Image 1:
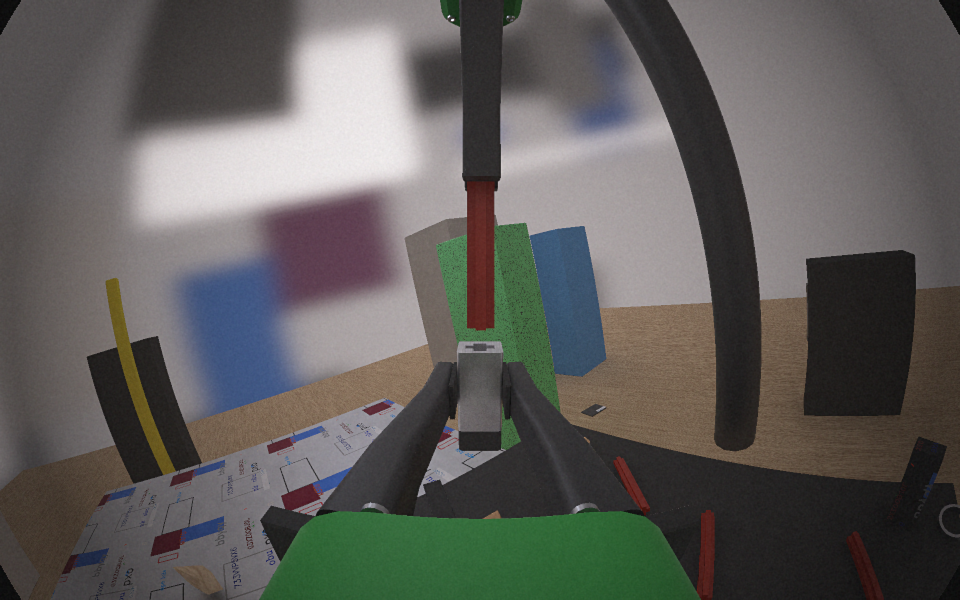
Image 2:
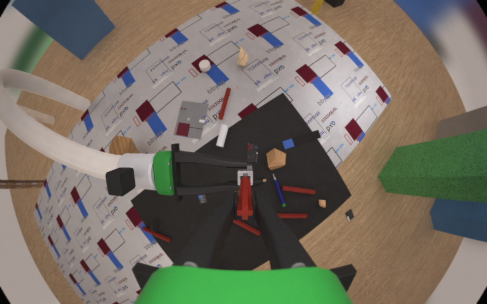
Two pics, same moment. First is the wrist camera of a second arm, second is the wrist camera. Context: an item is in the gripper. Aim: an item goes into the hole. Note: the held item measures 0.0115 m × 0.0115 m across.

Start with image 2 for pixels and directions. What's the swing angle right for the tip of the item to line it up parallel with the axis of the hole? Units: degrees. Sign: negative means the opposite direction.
0

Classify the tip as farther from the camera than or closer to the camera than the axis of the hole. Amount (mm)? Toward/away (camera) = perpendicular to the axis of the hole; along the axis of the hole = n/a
Farther, 0.3 mm

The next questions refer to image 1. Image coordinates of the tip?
(480, 327)

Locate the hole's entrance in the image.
(480, 346)

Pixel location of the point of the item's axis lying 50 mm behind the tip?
(480, 210)

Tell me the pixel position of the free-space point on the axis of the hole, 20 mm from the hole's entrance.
(480, 301)

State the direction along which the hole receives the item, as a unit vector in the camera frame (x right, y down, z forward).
[0.00, 0.99, 0.13]

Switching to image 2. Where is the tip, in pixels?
(245, 180)

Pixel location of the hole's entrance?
(245, 178)

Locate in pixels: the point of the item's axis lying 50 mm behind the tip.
(245, 194)

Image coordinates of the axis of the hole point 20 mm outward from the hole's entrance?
(245, 182)

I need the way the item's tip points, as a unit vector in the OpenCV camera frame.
[0.02, -0.11, 0.99]

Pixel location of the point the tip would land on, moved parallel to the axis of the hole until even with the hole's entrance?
(245, 178)

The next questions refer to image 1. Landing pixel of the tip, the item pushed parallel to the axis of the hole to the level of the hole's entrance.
(480, 346)

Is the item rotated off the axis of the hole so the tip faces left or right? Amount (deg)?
0°
